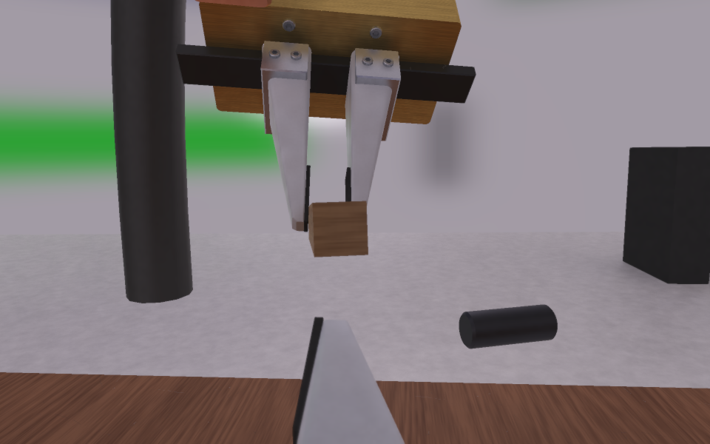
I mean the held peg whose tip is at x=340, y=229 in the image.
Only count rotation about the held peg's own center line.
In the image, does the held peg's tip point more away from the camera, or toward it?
toward

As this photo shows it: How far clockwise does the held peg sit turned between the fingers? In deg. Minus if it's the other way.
-4

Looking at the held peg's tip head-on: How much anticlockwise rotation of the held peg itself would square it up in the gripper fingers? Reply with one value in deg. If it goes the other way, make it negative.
-4

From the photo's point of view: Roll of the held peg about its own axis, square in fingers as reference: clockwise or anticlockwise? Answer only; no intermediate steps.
anticlockwise
